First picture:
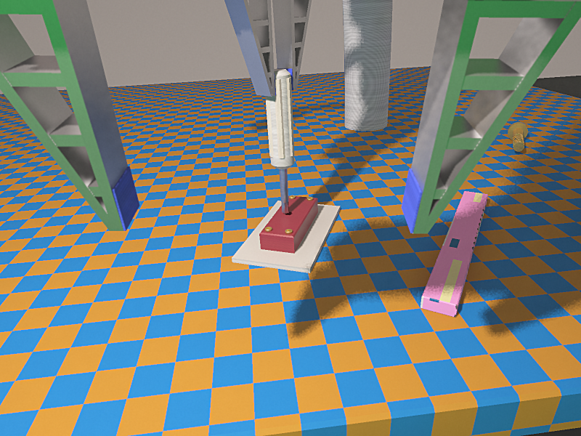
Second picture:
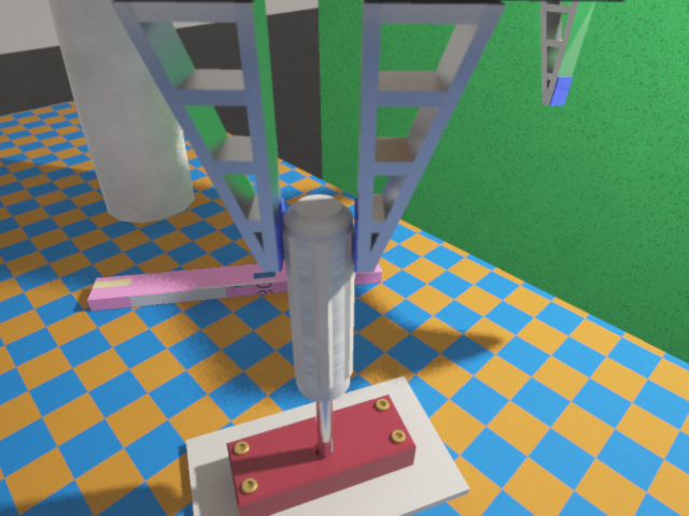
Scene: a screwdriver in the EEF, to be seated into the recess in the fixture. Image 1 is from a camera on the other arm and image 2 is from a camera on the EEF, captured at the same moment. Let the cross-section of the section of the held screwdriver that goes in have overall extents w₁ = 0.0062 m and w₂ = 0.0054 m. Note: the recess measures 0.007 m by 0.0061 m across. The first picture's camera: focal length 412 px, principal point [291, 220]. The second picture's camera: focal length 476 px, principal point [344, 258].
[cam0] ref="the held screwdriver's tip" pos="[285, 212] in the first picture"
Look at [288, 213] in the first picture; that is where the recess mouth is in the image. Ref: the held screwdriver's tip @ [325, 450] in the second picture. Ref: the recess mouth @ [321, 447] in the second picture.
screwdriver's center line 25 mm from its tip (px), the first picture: [283, 183]
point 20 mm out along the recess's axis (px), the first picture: [287, 190]
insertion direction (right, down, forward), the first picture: [0.05, 0.89, 0.46]
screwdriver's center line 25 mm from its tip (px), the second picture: [324, 410]
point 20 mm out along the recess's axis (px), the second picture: [320, 417]
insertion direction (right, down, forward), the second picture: [-0.01, 0.81, 0.59]
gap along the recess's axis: 1.4 mm
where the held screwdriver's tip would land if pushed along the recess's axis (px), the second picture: [325, 452]
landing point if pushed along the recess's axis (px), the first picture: [285, 213]

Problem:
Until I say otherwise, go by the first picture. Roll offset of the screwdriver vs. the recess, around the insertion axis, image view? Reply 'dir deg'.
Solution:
cw 20

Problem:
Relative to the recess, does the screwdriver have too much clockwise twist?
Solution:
Yes.

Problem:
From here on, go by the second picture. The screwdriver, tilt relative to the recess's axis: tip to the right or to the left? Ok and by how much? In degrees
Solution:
0°
